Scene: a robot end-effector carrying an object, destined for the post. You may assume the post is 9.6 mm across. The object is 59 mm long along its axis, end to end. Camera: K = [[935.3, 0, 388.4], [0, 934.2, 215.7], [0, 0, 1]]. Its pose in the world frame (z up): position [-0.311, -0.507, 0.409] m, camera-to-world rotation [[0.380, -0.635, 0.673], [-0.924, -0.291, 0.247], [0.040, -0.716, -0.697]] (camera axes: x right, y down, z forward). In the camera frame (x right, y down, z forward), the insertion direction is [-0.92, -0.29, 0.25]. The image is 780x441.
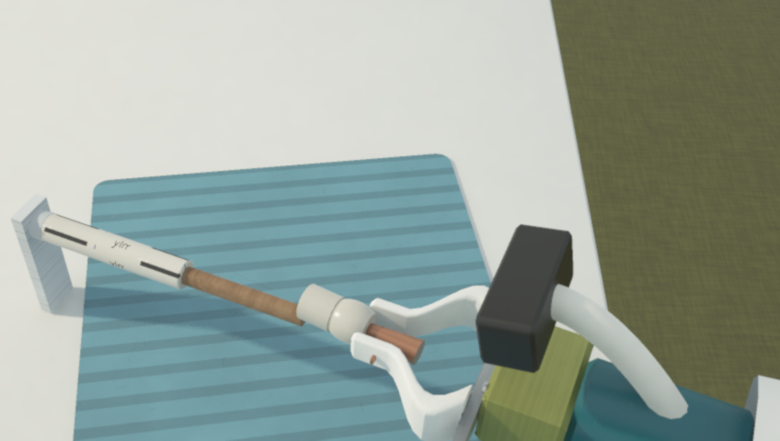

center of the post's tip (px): (304, 317)
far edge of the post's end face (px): (307, 317)
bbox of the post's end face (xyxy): [300, 307, 308, 326]
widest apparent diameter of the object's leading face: 38 px
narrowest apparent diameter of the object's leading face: 12 px
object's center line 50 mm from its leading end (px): (400, 344)
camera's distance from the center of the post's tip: 45.2 cm
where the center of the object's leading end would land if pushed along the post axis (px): (303, 300)
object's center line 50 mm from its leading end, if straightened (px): (405, 335)
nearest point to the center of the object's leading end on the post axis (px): (306, 317)
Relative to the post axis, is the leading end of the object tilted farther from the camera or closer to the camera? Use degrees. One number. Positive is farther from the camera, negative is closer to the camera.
1
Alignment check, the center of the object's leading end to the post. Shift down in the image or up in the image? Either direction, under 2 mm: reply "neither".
down
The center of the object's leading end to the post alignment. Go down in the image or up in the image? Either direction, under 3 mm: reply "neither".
down
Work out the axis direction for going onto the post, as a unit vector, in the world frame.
[0.00, 1.00, 0.00]
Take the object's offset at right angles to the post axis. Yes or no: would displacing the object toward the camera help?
No
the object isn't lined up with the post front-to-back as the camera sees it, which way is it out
forward, toward the camera
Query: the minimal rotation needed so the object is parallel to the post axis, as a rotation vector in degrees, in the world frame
[-2, 0, 5]
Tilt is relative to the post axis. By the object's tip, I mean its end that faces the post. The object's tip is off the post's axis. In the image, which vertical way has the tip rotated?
Up
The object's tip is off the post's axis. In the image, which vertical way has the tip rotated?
Up
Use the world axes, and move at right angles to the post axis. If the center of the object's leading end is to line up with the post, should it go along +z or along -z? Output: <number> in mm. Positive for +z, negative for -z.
-13.0
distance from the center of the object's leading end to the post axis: 13.0 mm
